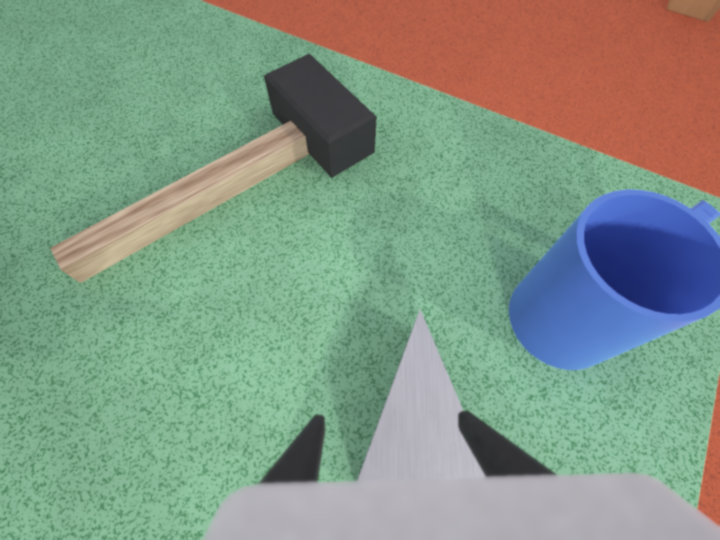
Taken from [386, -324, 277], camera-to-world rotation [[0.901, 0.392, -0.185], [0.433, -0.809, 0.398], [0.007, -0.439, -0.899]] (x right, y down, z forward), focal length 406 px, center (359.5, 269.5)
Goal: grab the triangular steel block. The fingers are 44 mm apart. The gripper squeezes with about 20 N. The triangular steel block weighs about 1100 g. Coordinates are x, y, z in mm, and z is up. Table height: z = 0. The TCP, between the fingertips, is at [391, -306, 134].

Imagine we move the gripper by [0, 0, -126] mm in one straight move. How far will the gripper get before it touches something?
About 96 mm
